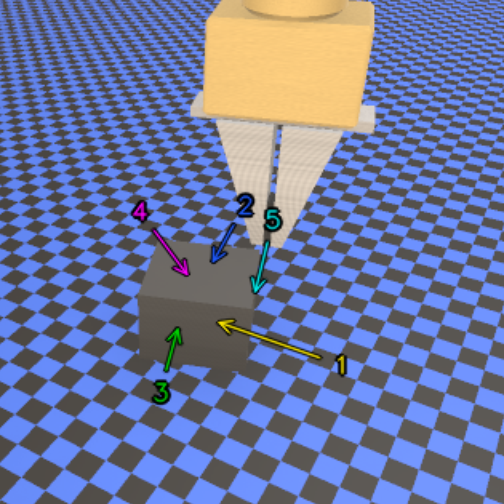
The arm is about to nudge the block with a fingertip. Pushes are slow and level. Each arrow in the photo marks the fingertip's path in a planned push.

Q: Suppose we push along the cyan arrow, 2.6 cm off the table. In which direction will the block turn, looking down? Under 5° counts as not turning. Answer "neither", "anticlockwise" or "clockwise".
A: clockwise
